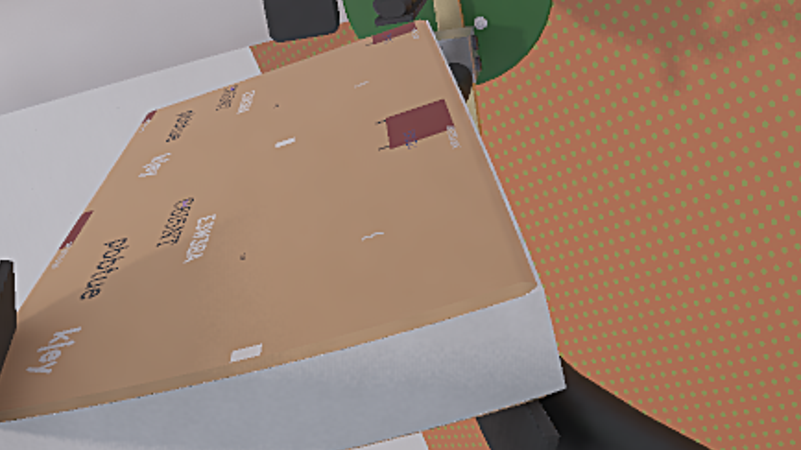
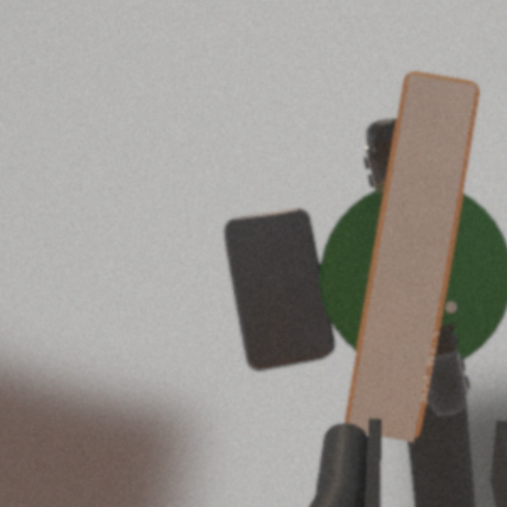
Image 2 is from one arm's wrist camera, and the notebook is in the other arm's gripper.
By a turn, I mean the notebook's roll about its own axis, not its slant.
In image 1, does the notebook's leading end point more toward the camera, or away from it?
Away

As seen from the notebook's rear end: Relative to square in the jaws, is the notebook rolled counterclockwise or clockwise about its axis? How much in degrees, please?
Counterclockwise, 24°
